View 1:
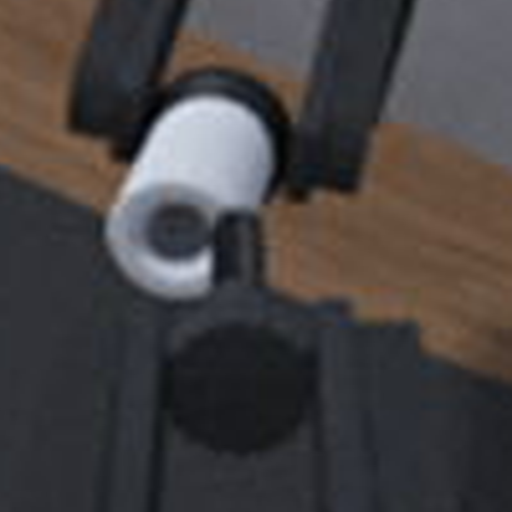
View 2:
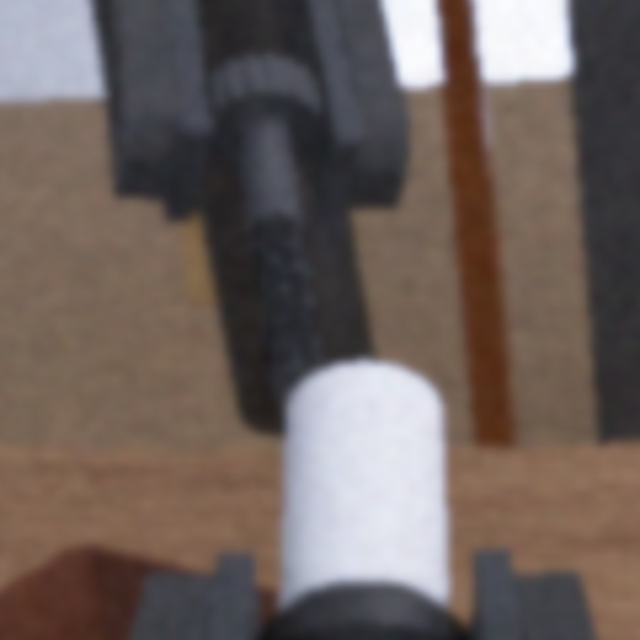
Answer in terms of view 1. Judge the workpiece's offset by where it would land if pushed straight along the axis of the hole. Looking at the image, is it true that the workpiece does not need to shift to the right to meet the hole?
Yes
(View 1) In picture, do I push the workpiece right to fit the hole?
No
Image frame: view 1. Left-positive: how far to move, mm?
4.1 mm
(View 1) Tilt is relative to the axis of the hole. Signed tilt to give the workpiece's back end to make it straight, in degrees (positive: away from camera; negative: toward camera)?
+5°
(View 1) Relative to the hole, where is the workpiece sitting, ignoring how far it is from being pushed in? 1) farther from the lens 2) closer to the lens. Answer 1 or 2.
2
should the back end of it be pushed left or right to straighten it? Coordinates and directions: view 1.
left
